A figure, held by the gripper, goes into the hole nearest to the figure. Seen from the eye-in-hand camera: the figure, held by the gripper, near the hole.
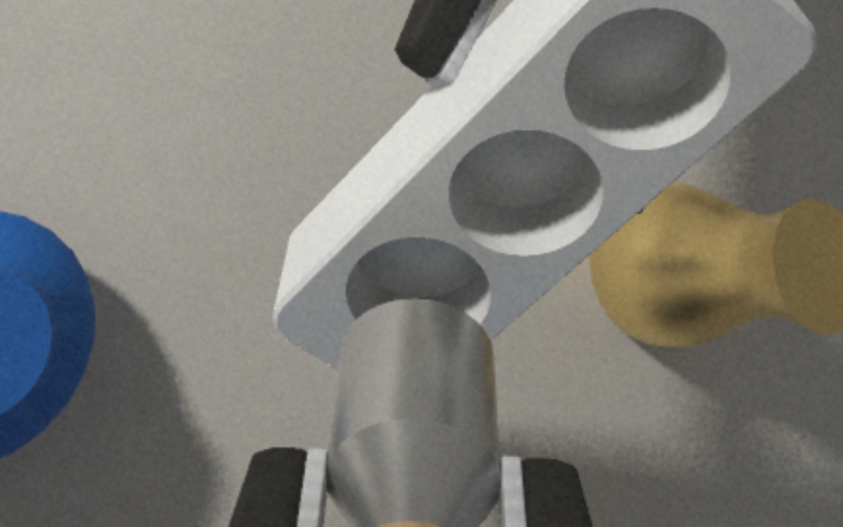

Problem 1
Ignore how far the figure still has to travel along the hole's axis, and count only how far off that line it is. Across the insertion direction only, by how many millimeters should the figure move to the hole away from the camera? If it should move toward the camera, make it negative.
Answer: +1.0 mm
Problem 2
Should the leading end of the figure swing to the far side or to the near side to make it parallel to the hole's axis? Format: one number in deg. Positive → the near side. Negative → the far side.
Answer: -0.3
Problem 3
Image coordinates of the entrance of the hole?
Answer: (418, 294)
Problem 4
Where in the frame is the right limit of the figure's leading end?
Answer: (489, 357)
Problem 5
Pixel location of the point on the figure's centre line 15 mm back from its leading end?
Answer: (413, 460)
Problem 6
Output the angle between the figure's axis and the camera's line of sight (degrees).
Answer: 46.8
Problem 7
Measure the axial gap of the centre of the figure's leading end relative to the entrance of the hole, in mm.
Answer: 11.4
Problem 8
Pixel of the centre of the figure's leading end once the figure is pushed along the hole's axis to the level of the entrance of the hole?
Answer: (419, 289)
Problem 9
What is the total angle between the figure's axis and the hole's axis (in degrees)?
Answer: 0.4
